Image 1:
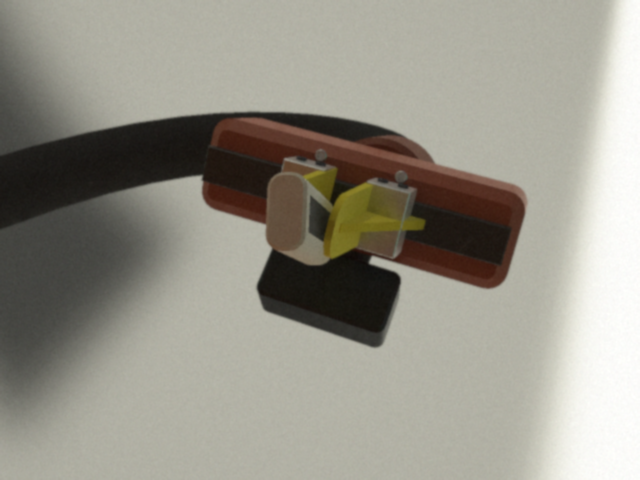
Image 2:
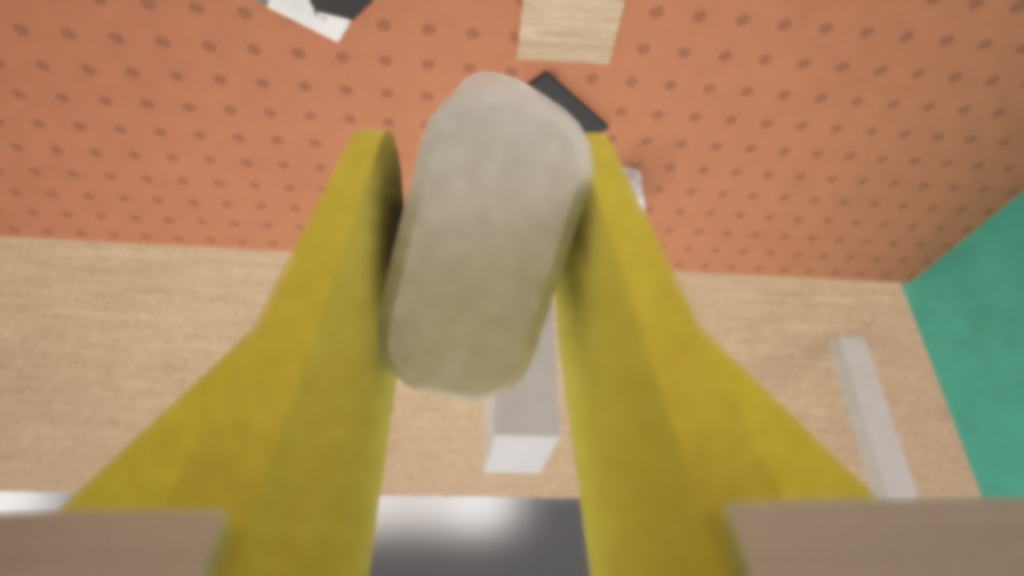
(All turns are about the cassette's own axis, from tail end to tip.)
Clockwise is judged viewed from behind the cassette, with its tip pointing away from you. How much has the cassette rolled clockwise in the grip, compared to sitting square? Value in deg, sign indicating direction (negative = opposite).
15
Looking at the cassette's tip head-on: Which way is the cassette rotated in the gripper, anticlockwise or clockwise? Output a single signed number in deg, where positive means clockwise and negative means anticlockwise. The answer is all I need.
-15
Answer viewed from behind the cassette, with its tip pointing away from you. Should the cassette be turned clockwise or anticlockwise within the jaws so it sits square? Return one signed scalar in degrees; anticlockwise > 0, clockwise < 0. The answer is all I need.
15
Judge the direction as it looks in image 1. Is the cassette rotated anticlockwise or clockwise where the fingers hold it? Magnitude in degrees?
Anticlockwise, 15 degrees
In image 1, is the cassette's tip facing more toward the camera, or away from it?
Toward
